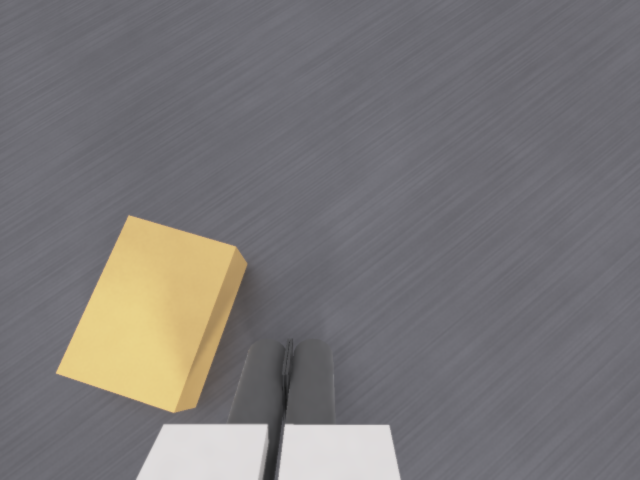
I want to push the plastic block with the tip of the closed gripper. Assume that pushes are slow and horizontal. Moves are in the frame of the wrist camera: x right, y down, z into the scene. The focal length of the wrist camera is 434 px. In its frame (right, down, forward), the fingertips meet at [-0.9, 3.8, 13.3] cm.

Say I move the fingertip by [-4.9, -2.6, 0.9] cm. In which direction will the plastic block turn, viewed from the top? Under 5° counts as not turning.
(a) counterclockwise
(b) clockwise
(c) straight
a

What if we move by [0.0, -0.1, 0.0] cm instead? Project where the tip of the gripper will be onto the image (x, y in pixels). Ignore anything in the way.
[290, 360]
